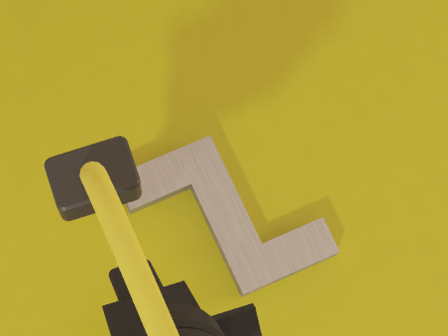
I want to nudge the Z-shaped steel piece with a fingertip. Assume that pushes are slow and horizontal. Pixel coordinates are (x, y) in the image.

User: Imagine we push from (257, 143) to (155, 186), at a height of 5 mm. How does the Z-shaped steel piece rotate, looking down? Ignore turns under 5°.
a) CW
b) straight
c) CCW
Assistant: c
